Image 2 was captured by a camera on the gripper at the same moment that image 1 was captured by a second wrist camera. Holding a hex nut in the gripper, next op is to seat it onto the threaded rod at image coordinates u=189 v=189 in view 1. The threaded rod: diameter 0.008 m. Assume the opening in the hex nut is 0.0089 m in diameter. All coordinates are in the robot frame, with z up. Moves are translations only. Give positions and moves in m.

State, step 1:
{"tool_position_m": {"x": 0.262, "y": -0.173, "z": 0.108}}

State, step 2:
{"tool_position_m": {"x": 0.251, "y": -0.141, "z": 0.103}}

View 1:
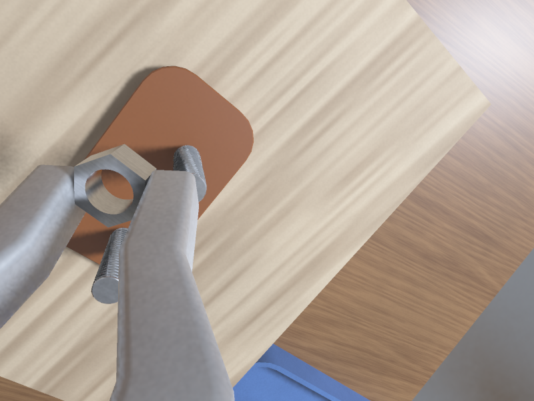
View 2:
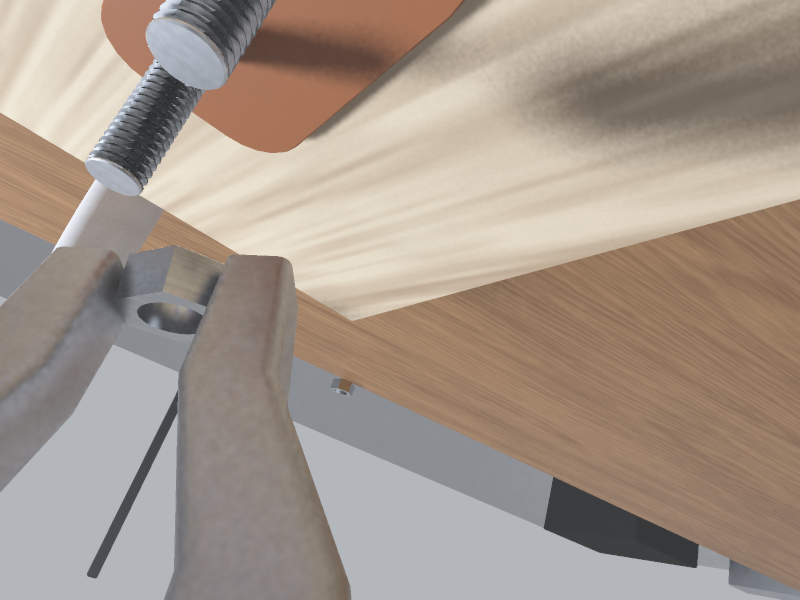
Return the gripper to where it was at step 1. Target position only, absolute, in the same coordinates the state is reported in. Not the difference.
{"x": 0.262, "y": -0.173, "z": 0.108}

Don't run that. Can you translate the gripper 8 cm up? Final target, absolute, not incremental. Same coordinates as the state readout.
{"x": 0.251, "y": -0.141, "z": 0.183}
